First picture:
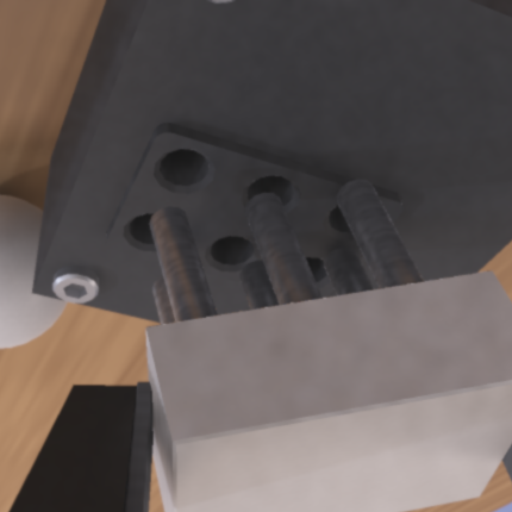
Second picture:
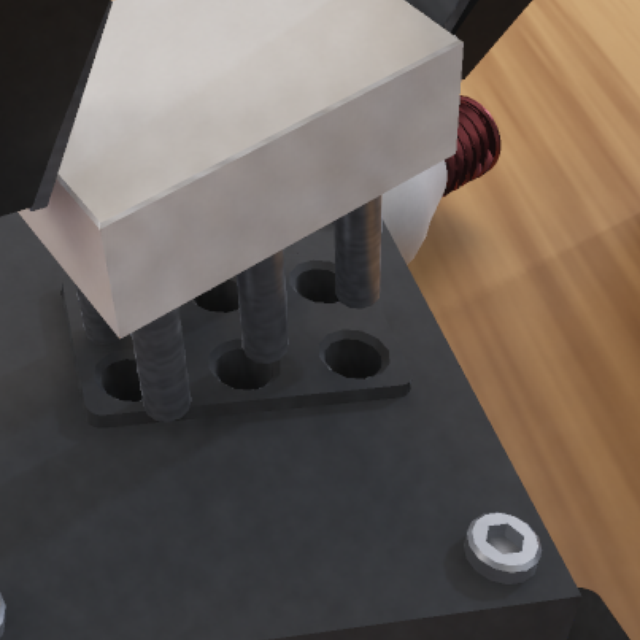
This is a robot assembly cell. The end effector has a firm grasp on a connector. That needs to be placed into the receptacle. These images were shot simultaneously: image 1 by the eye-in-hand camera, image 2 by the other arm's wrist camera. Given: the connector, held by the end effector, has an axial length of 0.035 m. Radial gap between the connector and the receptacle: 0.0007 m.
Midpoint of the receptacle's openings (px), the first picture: (250, 227)
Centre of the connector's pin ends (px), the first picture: (259, 241)
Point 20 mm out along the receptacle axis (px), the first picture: (259, 350)
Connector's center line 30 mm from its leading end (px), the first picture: (333, 435)
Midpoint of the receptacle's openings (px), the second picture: (231, 325)
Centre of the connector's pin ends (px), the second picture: (232, 309)
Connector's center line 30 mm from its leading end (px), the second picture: (212, 94)
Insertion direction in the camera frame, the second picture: [-0.07, 0.84, 0.54]
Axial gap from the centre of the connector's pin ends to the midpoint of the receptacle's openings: 3.4 mm
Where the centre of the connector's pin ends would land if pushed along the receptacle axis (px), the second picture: (230, 333)
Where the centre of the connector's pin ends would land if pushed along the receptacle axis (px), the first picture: (257, 222)
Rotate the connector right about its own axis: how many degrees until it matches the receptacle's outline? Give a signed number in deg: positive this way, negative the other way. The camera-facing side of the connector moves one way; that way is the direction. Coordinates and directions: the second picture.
-21.3
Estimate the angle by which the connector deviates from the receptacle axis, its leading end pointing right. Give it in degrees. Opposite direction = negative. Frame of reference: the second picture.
7.5
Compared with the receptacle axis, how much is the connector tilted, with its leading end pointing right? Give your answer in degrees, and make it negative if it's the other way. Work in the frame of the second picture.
7.5
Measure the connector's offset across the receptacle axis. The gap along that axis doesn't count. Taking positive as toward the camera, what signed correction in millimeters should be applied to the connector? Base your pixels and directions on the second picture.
-1.3 mm
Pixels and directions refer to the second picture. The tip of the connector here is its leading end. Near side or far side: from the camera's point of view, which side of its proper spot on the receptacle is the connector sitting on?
Near side
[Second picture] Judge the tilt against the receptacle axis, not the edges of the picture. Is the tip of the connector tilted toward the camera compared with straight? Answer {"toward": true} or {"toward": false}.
{"toward": false}
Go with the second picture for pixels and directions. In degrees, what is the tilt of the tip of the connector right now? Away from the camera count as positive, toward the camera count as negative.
+9.7°
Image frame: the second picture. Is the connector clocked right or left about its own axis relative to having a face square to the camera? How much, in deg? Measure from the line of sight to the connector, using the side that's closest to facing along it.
Right, 30.3°
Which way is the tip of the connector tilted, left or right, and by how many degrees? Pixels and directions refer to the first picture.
Left, 12.2 degrees
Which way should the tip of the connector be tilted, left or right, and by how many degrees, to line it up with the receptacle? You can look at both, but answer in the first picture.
Right, 12.2 degrees
